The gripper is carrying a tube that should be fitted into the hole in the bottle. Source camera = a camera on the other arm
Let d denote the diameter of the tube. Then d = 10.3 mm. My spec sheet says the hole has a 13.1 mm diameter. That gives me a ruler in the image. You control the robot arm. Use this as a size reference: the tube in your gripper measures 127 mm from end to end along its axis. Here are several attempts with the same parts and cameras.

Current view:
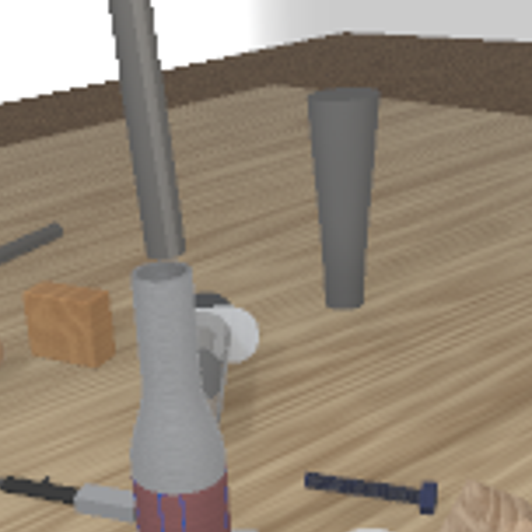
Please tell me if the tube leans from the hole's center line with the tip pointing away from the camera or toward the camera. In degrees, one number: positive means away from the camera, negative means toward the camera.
-2
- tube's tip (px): [166, 253]
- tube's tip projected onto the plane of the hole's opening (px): [167, 268]
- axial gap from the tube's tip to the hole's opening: 4.1 mm

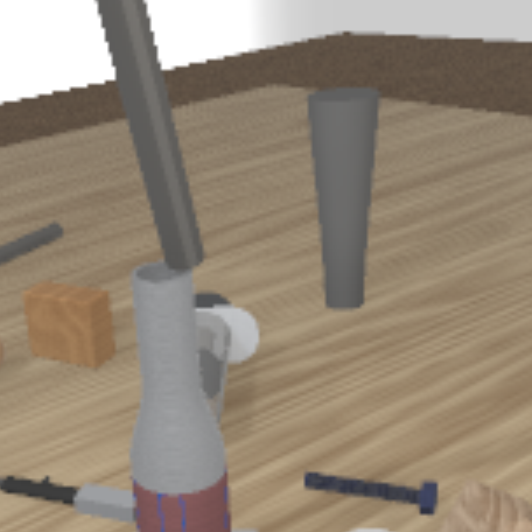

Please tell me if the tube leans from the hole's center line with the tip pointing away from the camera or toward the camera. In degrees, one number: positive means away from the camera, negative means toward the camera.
19
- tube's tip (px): [184, 257]
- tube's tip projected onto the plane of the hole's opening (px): [185, 265]
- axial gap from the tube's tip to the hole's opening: 2.0 mm

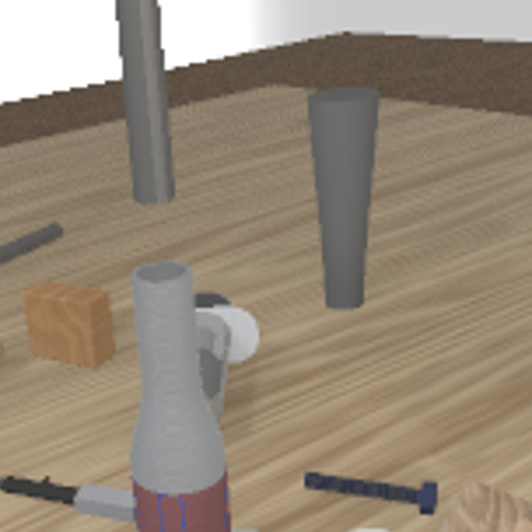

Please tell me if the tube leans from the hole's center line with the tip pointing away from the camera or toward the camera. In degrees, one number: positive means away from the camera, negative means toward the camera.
0
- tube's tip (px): [154, 198]
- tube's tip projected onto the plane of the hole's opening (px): [161, 271]
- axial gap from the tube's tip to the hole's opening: 19.4 mm

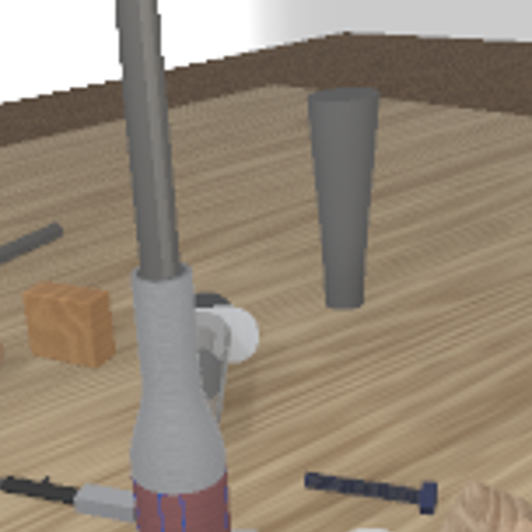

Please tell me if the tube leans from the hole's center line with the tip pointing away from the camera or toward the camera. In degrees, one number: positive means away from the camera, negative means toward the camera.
0
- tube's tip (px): [160, 271]
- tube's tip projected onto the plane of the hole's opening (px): [160, 272]
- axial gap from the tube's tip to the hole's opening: 0.3 mm

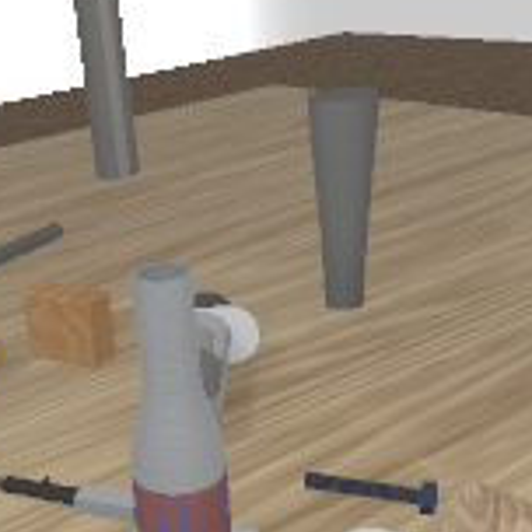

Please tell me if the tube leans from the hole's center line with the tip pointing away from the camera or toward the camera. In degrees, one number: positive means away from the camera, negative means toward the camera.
3
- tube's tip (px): [118, 172]
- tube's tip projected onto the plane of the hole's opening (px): [129, 280]
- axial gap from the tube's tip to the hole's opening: 27.7 mm

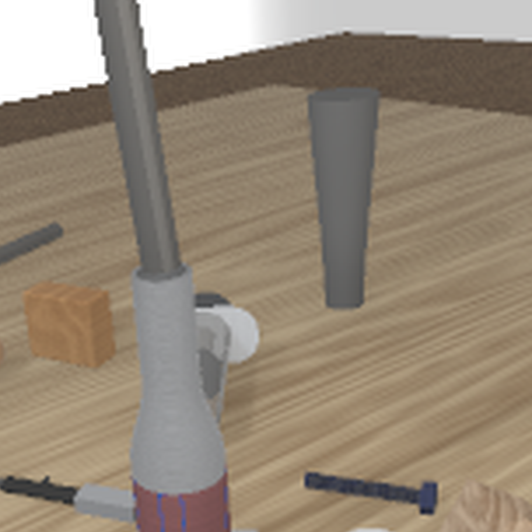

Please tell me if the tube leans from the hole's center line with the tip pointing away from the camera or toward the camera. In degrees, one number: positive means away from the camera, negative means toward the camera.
3
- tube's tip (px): [161, 265]
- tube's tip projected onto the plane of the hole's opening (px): [161, 269]
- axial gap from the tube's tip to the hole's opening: 1.0 mm

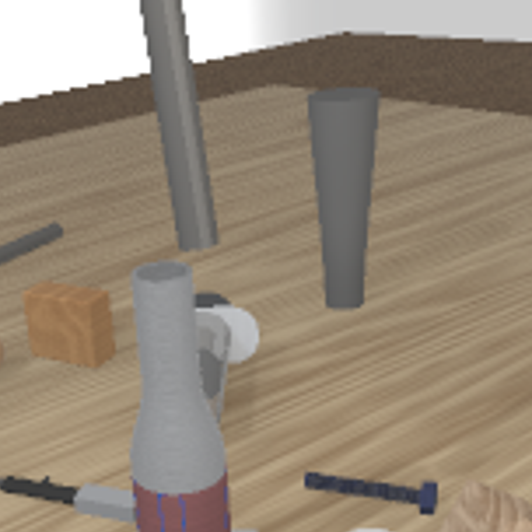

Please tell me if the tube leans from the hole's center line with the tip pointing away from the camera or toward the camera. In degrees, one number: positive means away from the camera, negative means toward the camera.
-9
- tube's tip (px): [199, 246]
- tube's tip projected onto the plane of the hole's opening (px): [200, 267]
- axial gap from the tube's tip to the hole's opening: 5.8 mm

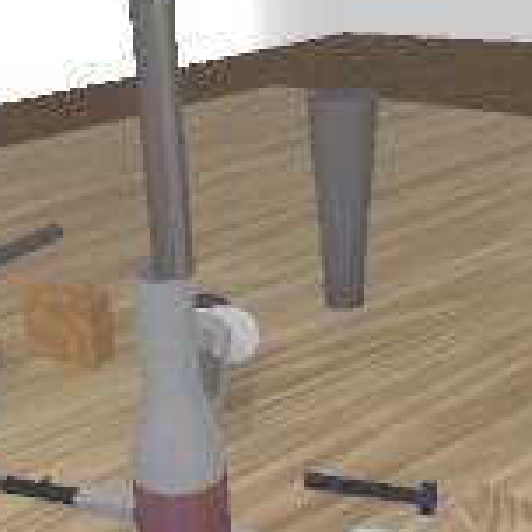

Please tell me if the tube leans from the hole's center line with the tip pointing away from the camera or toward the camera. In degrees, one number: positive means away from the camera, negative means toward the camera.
0
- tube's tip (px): [174, 273]
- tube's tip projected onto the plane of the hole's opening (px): [174, 273]
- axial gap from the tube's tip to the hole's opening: 0.2 mm
